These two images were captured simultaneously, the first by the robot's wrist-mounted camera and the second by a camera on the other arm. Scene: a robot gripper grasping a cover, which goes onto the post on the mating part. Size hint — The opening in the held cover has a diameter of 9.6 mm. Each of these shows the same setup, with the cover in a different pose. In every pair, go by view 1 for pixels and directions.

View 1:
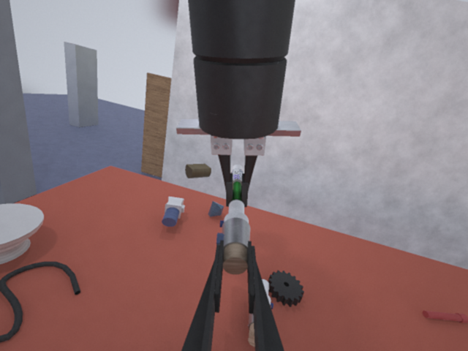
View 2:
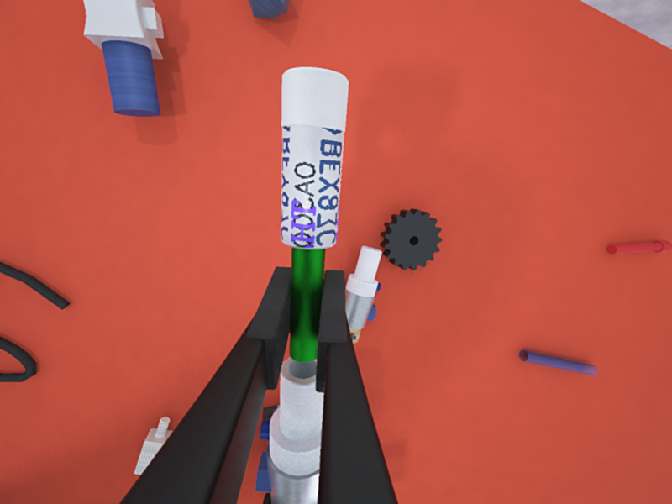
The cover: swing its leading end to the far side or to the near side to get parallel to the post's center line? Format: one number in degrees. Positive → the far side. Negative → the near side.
0
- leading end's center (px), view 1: (236, 206)

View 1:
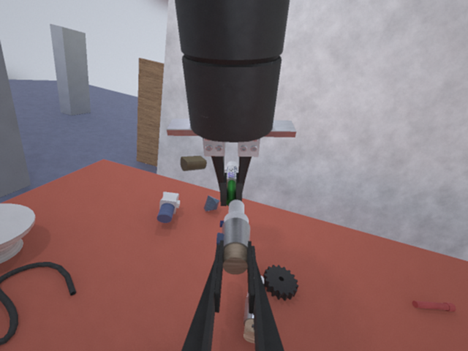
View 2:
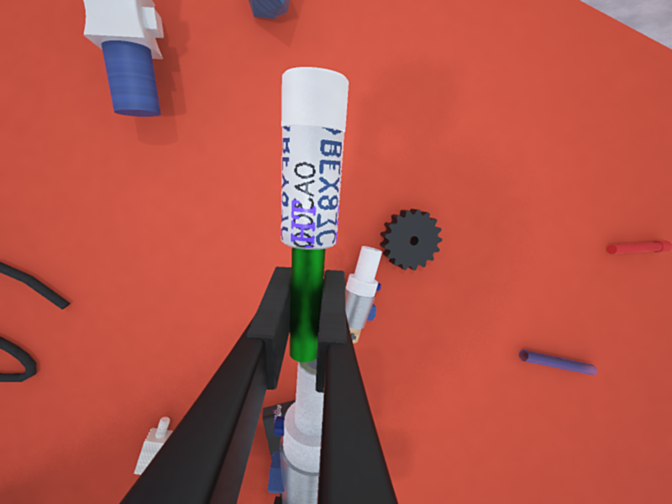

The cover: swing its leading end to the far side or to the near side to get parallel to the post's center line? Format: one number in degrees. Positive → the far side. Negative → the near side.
-3
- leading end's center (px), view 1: (236, 206)

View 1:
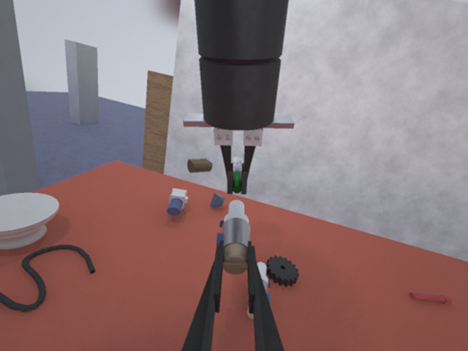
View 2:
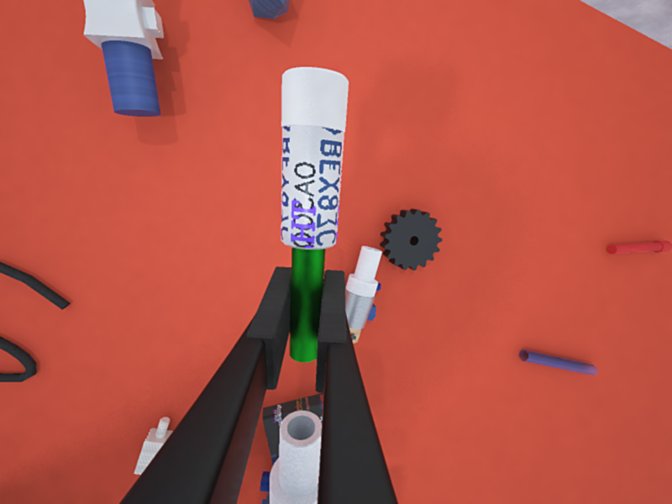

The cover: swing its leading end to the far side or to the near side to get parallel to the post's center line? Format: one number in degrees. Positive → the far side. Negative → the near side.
0
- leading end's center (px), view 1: (236, 206)

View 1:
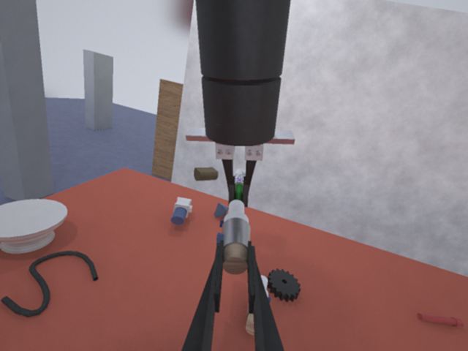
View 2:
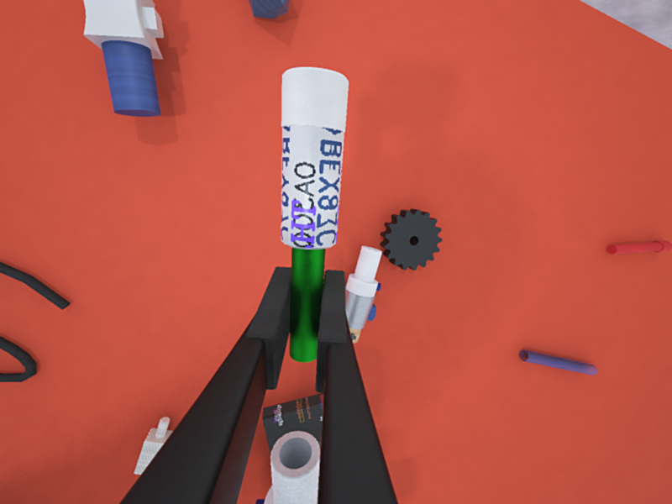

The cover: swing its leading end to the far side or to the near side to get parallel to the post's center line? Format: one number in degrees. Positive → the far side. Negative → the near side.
1
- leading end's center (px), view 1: (236, 206)

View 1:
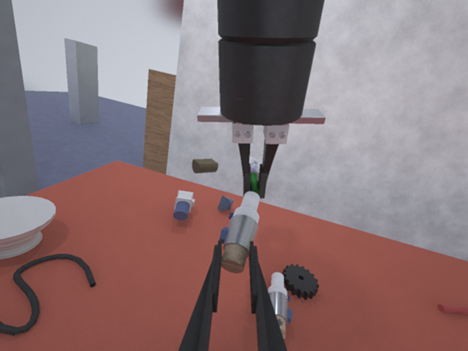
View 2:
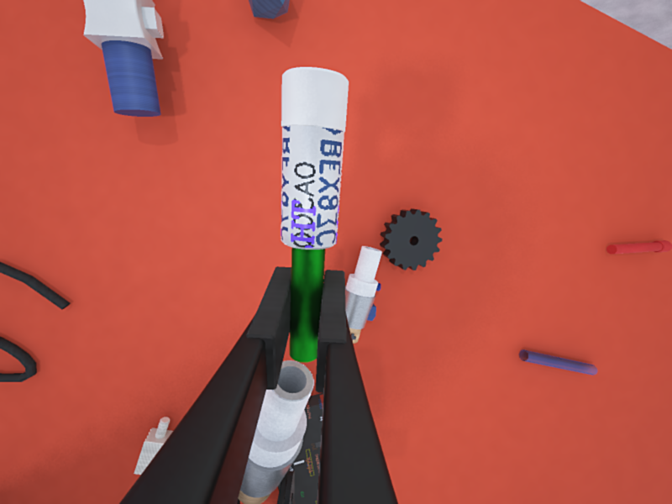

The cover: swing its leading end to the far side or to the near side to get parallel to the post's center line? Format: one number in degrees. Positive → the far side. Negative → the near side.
10
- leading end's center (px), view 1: (251, 197)
